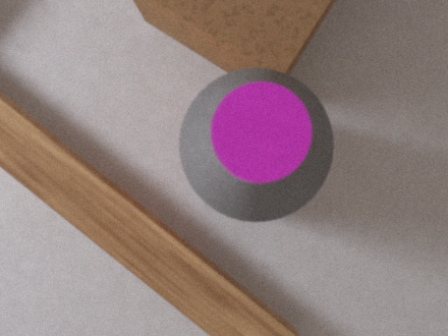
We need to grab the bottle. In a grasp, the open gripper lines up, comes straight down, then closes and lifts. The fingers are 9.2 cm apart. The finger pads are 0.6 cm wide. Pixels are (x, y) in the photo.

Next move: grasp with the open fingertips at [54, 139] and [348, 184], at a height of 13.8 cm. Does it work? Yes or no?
No
